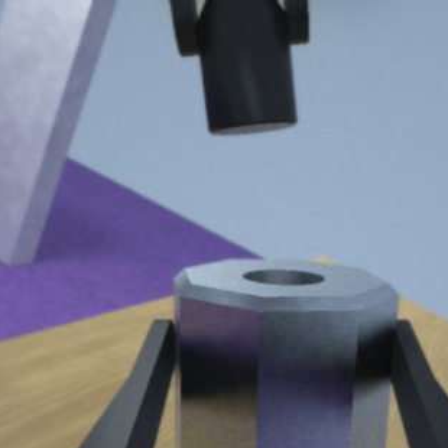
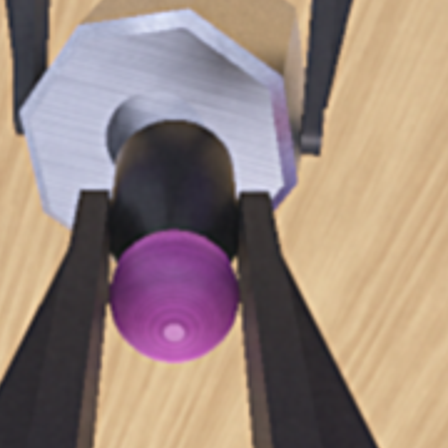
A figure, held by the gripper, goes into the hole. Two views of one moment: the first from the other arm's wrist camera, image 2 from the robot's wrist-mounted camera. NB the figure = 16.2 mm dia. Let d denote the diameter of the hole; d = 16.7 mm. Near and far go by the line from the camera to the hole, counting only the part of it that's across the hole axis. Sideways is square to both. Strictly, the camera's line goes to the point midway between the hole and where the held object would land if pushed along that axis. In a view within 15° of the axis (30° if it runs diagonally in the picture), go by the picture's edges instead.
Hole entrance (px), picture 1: (283, 277)
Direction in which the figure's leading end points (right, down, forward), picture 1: [0.11, 0.97, 0.22]
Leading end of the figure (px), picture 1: (253, 129)
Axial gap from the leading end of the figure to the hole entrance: 27.8 mm
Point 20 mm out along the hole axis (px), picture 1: (288, 174)
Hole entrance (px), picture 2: (156, 141)
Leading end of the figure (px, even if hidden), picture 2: (174, 173)
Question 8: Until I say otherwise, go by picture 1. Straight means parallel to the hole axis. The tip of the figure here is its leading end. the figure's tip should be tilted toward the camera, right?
no
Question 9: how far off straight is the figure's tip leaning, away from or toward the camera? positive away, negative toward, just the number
-3.9°
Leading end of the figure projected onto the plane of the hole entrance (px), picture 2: (199, 109)
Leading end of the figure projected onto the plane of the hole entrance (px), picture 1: (249, 281)
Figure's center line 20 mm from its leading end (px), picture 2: (174, 244)
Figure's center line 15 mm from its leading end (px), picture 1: (243, 40)
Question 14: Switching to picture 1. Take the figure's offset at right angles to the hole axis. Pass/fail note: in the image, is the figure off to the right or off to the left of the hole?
Off to the left
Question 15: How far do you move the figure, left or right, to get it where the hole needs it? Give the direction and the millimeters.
6.7 mm right
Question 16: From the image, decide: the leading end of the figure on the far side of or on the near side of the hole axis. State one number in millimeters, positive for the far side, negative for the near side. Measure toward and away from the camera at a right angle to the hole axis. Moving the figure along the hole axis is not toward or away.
-5.8
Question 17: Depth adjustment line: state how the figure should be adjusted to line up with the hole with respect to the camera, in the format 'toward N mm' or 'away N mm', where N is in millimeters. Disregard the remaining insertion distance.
away 5.8 mm
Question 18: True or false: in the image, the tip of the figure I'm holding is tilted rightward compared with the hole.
True
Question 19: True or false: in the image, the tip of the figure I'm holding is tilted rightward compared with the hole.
True
